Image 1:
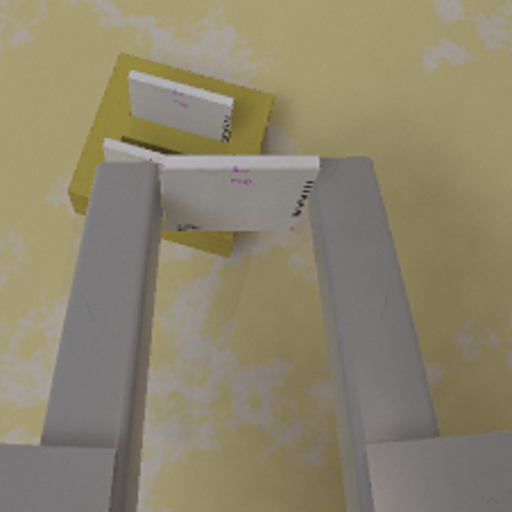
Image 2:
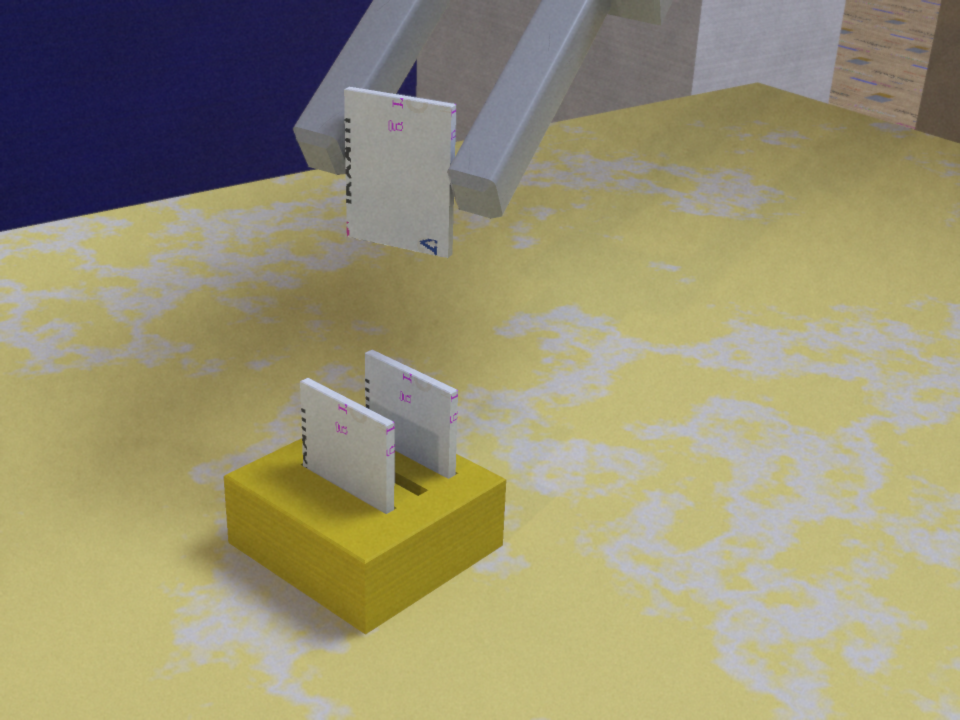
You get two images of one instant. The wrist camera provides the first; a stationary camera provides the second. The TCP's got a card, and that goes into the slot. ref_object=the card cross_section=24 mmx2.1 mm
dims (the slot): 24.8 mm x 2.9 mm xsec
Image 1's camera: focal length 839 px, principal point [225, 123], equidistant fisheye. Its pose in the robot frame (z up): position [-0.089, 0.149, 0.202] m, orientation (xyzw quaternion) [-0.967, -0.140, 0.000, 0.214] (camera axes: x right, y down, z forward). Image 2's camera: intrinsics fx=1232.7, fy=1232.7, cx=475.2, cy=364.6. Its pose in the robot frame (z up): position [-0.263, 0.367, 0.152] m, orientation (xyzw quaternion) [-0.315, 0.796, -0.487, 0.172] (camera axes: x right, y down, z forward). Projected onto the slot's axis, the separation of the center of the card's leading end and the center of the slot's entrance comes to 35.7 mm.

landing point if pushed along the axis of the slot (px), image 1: [218, 273]
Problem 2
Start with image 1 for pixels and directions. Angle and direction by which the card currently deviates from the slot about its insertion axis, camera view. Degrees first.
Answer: 17° counterclockwise
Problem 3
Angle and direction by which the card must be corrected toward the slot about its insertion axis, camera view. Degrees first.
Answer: 17° clockwise
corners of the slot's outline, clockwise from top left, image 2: [332, 448], [342, 443], [428, 490], [418, 496]
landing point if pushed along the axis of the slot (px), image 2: [398, 394]
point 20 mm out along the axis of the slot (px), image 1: [169, 120]
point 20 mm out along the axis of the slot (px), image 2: [378, 381]
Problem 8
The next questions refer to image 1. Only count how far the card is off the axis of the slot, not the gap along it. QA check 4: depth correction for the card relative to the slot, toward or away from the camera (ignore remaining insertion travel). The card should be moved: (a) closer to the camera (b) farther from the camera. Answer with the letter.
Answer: b
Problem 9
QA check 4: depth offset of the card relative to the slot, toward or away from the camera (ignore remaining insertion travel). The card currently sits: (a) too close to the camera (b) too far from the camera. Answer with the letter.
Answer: a
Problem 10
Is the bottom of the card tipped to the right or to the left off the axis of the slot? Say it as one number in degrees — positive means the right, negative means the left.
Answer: 0
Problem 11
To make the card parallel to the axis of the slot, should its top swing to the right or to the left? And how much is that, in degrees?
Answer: 0°
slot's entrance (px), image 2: [379, 468]
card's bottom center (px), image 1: [228, 225]
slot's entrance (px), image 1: [169, 155]
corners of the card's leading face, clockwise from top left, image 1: [164, 220], [292, 220], [292, 230], [164, 231]
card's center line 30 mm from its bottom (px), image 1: [241, 166]
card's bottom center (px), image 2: [398, 246]
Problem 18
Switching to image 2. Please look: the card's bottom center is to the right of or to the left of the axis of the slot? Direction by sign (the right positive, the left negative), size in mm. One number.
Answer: 4.0
